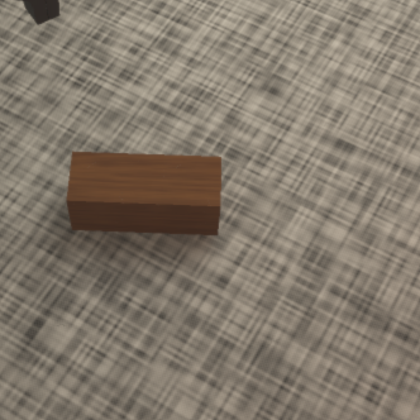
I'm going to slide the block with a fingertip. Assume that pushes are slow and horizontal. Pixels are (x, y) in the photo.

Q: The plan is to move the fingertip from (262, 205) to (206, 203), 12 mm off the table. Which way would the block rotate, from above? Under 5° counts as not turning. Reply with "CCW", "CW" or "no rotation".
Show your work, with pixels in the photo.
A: In the photo, it goes mostly left.
The center of mass is at (145, 193). Projected to the push's height, it's at (146, 201).
The push's line passes through the center of mass.
Pushing left, through the center of mass, slides it with almost no turn.
Answer: no rotation
